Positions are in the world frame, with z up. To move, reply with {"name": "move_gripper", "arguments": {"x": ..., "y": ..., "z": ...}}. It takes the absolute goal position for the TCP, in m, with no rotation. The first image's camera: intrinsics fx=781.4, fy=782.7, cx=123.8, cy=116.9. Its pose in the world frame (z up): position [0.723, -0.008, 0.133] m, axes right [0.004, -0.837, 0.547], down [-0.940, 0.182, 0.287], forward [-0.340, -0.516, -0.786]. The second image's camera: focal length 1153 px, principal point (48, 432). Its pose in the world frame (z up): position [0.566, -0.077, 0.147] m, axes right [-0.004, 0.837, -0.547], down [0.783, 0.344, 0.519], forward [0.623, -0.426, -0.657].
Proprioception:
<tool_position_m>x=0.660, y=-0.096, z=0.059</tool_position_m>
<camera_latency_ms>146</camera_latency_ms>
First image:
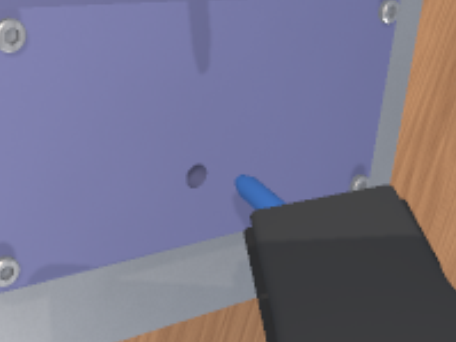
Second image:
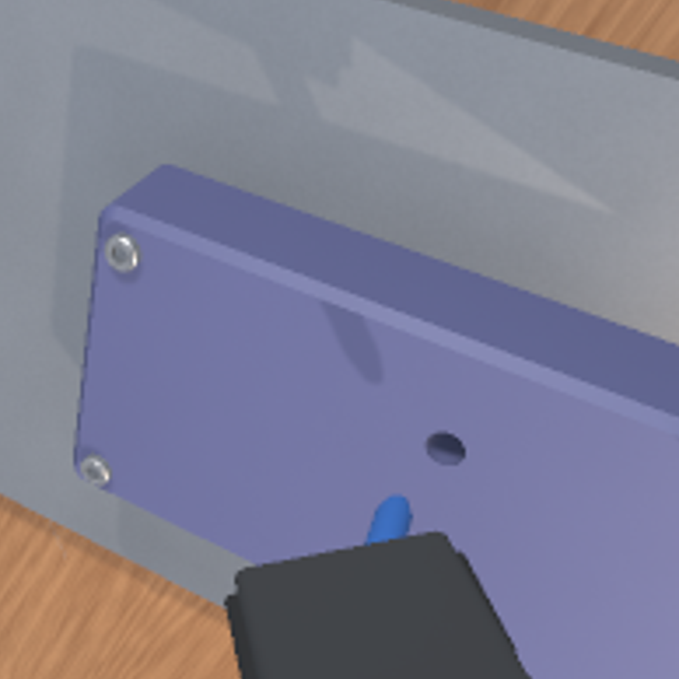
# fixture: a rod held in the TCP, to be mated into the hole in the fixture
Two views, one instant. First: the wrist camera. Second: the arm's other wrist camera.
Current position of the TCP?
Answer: x=0.660, y=-0.096, z=0.059

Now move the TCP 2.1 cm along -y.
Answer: {"name": "move_gripper", "arguments": {"x": 0.660, "y": -0.117, "z": 0.059}}
